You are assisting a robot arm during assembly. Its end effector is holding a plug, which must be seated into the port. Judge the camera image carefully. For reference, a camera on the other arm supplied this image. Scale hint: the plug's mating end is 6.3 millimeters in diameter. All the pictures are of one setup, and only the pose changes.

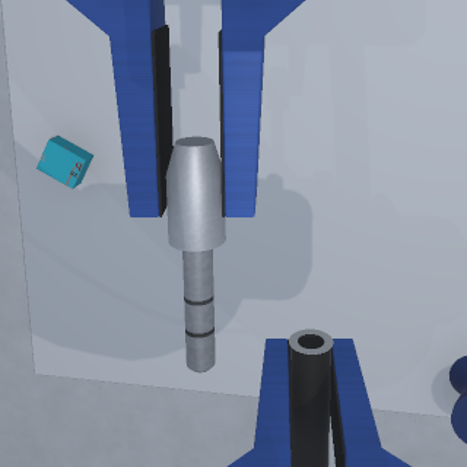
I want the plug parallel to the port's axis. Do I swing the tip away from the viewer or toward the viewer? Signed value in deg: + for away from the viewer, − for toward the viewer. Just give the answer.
0
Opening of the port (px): [311, 341]
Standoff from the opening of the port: 5.6 mm

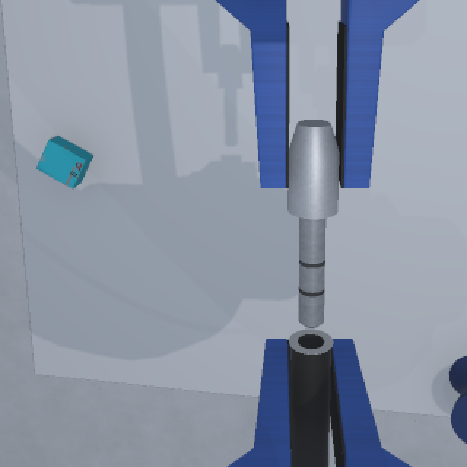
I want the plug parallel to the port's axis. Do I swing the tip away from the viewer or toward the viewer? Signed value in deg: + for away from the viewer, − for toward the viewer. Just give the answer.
0
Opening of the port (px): [311, 341]
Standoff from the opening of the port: 5.0 mm

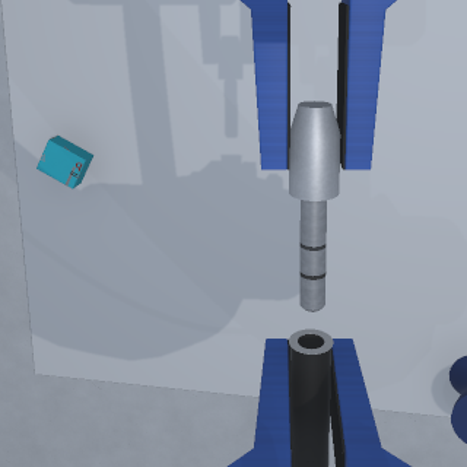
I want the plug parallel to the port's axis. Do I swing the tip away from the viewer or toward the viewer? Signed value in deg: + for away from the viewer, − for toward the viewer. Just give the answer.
0
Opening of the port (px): [311, 341]
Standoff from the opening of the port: 9.5 mm

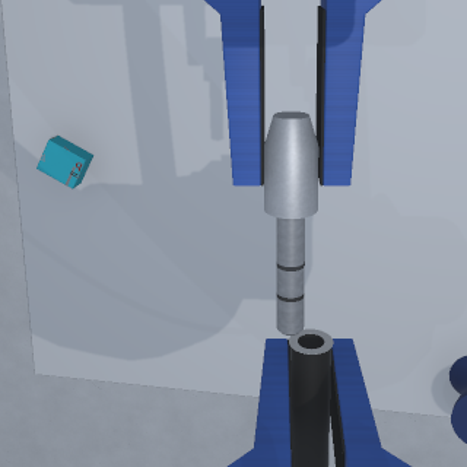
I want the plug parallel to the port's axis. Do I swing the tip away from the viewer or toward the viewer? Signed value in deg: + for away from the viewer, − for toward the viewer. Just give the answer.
0
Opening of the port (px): [311, 341]
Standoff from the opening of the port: 9.1 mm

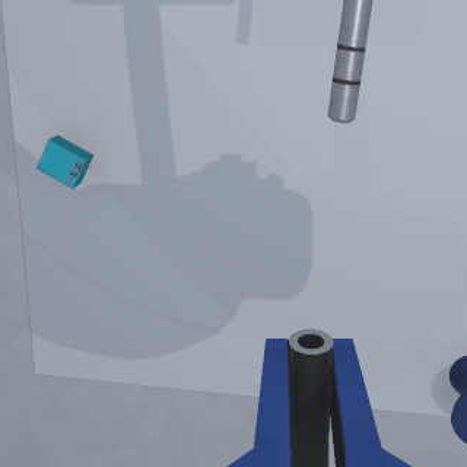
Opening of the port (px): [311, 341]
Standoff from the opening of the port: 57.0 mm

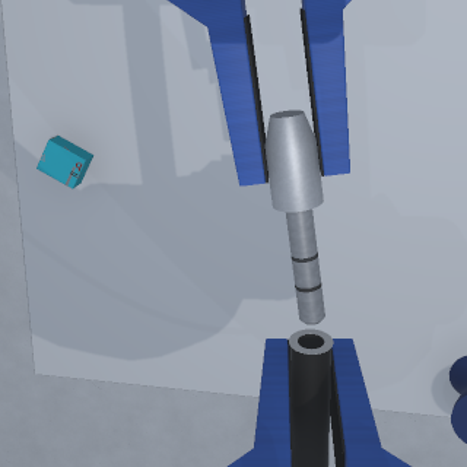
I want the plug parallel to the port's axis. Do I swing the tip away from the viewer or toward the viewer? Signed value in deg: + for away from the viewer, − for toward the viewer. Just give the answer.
1
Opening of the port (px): [311, 341]
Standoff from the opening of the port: 8.2 mm

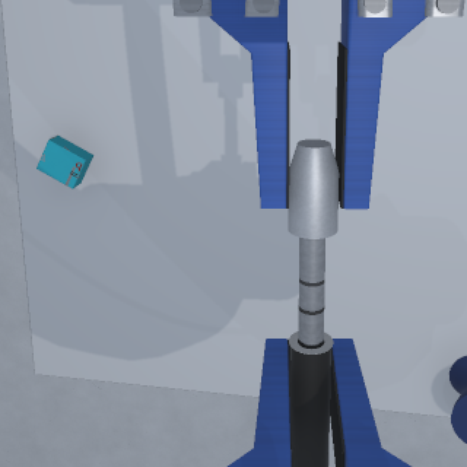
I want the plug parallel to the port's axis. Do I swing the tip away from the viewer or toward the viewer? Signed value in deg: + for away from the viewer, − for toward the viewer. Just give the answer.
0
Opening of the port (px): [311, 341]
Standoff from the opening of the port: 0.2 mm

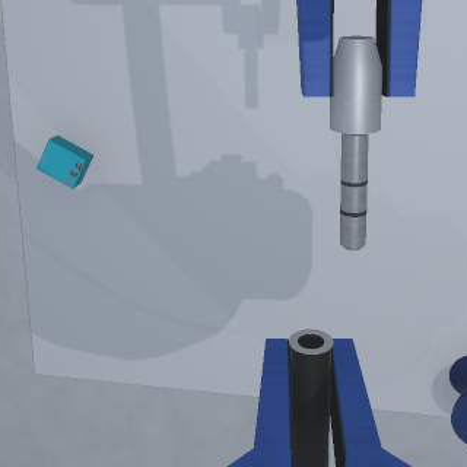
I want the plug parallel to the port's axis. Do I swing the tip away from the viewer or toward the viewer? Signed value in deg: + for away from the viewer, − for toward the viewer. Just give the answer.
0
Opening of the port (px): [311, 341]
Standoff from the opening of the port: 24.5 mm
